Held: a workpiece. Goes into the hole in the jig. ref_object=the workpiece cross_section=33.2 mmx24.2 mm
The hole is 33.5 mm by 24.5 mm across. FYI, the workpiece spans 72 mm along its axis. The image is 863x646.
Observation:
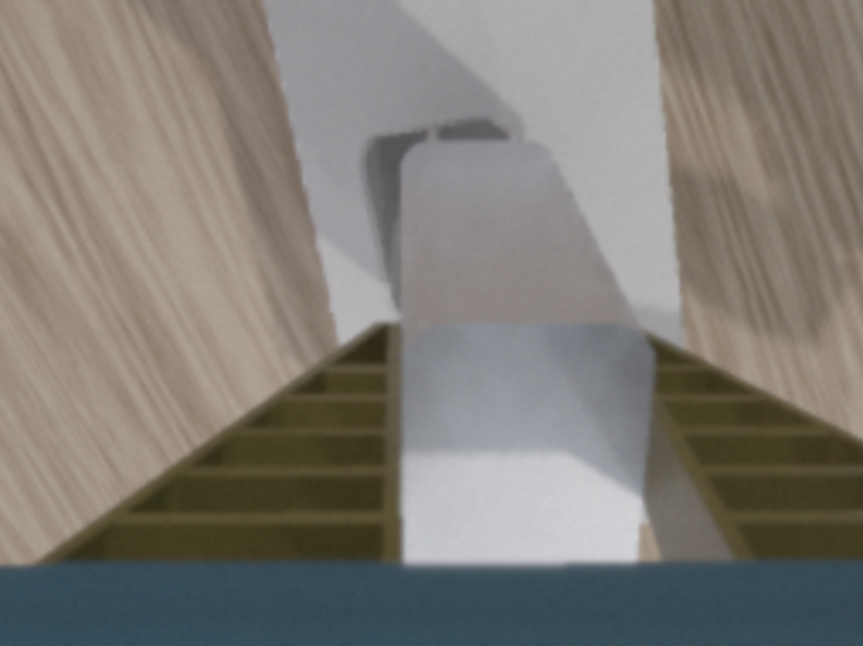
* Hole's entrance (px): [448, 227]
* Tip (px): [476, 243]
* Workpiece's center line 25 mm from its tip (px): [488, 301]
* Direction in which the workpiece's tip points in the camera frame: [-0.01, -0.39, 0.92]
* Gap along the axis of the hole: 10 mm
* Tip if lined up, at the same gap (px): [443, 246]
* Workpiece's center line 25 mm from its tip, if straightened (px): [465, 302]
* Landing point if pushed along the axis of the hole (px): [480, 224]
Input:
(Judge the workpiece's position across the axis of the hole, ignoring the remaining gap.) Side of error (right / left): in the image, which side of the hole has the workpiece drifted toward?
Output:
Right
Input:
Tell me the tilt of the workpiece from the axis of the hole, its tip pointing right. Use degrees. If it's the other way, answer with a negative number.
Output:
-7
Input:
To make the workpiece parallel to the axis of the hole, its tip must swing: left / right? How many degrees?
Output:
7° right
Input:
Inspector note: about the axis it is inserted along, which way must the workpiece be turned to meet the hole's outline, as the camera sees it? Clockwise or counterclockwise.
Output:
counterclockwise
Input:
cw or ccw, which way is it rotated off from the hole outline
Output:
cw
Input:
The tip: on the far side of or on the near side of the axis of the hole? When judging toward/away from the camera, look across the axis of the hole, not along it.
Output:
Near side
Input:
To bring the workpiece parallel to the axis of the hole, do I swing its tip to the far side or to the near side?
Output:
Near side
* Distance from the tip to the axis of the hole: 5 mm
